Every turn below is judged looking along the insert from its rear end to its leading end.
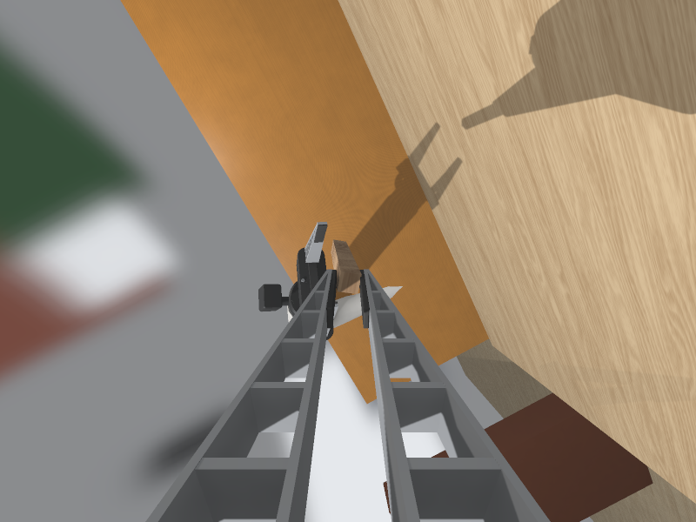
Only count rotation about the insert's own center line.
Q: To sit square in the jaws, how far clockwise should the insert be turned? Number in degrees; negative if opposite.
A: -10.5
